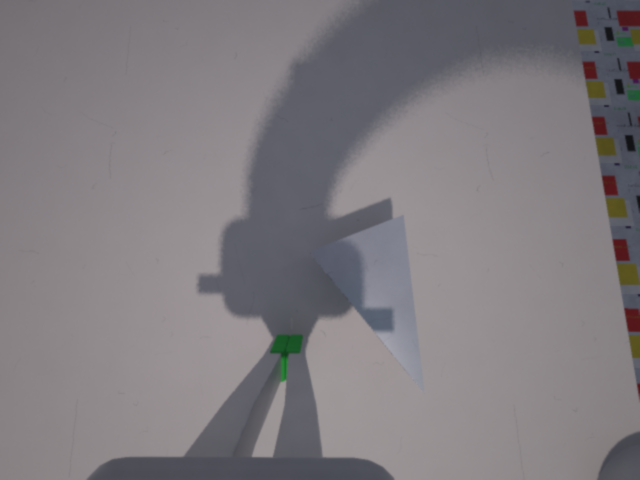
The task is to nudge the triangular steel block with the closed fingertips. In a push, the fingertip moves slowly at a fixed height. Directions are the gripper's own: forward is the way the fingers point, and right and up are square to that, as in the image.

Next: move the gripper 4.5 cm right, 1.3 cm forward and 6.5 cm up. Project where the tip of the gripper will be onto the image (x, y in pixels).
(352, 253)

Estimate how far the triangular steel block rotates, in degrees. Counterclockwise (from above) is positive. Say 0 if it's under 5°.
-39

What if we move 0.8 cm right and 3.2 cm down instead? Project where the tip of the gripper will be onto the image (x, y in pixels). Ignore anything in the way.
(302, 392)

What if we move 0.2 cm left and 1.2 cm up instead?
(287, 331)

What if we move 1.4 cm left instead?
(270, 348)

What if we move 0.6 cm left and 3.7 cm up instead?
(281, 295)

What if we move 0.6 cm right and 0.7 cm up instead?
(298, 338)
